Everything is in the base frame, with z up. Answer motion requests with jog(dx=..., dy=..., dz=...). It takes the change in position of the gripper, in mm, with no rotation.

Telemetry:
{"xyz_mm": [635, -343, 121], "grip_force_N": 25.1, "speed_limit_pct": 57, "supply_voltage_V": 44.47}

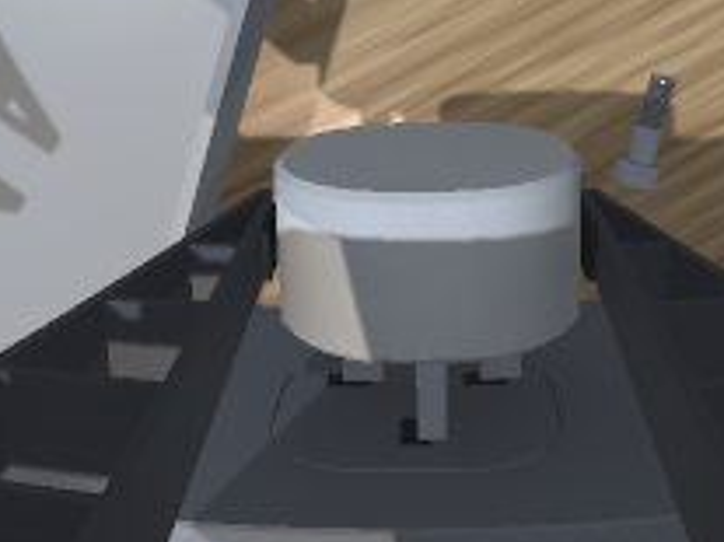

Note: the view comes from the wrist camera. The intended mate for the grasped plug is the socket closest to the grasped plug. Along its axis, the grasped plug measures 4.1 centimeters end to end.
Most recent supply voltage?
44.47 V
